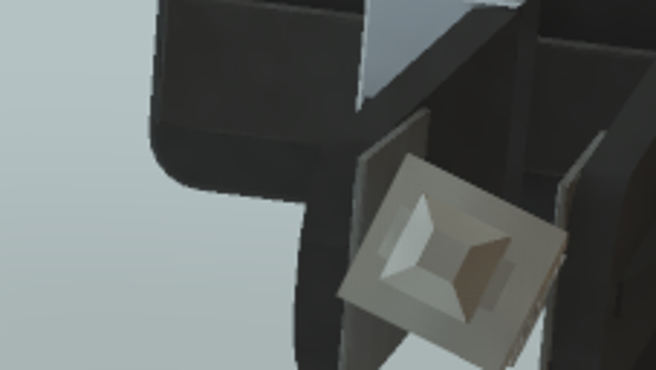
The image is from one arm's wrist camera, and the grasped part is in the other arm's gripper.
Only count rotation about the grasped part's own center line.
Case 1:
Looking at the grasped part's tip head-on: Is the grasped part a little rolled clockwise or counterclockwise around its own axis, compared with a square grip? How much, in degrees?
Clockwise, 19°

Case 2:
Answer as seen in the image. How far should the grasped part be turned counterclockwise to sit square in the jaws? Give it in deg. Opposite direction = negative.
19

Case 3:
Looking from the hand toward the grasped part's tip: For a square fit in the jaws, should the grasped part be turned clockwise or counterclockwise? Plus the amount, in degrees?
Clockwise, 19°
